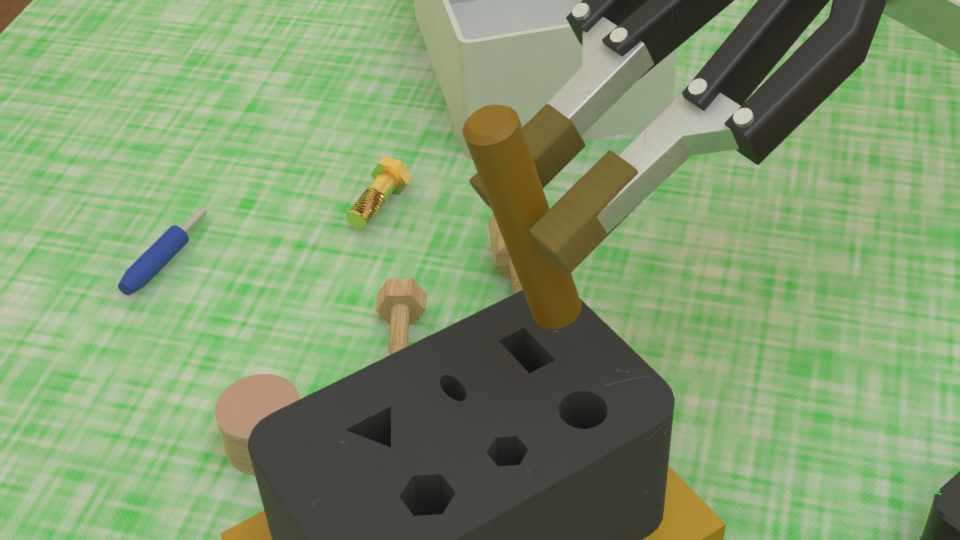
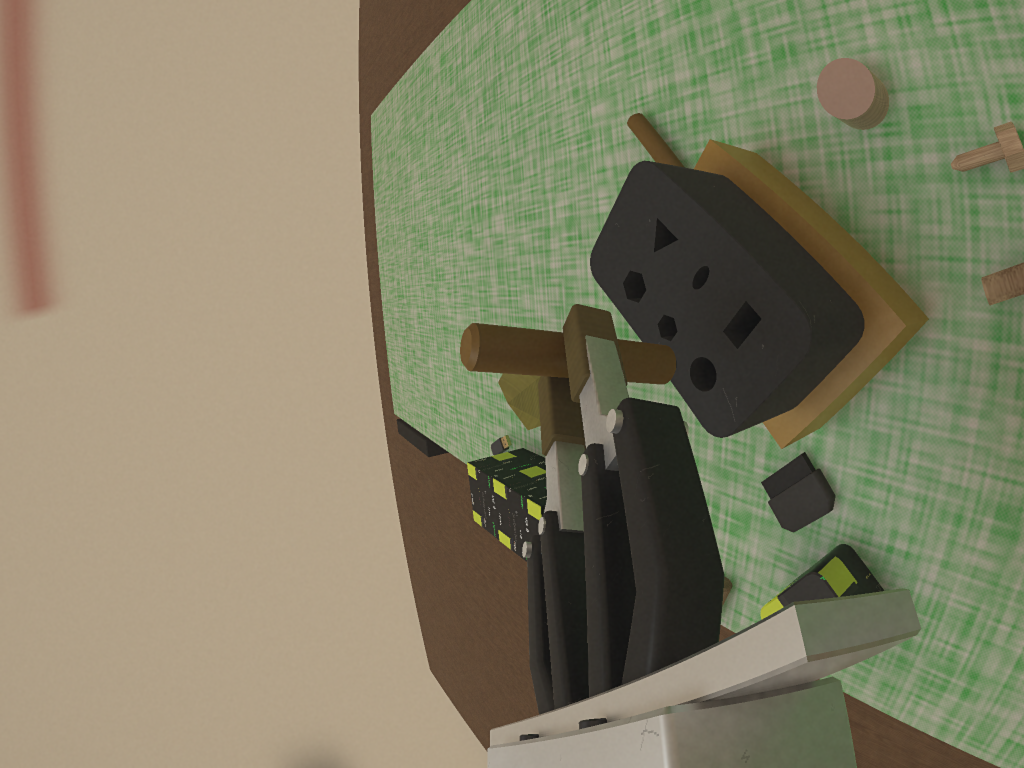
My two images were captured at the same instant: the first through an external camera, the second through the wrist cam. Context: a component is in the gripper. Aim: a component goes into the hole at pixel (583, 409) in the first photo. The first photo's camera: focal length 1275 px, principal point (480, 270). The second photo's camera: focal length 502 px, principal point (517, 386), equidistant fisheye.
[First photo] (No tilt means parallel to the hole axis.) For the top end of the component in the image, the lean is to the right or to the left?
left

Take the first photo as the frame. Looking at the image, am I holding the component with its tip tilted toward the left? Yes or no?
No

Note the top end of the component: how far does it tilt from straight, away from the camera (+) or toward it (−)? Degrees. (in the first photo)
-5.2°

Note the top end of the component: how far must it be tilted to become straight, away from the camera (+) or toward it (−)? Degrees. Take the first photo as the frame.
5.2°

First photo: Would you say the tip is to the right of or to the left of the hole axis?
Left

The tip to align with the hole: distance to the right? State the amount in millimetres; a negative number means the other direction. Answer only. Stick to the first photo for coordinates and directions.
+7

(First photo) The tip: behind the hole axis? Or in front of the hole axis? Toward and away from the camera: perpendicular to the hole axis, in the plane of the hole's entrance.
Behind

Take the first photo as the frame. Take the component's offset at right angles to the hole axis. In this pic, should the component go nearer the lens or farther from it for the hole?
Nearer
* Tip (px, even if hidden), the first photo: (558, 313)
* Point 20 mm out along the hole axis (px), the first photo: (584, 360)
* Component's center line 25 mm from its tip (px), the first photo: (536, 251)
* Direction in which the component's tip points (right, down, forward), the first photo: [0.27, 0.65, 0.72]
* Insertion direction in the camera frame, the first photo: [0.04, 0.73, 0.69]
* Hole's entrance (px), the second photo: (702, 374)
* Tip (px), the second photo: (666, 365)
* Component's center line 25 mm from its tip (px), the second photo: (605, 359)
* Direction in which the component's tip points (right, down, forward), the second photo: [0.91, 0.05, 0.40]
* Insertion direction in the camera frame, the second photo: [0.86, -0.17, 0.49]
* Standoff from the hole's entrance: 29 mm
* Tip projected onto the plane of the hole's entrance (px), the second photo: (717, 354)
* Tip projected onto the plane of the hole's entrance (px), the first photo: (558, 385)

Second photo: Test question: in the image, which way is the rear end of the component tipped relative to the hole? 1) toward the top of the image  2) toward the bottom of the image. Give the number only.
1
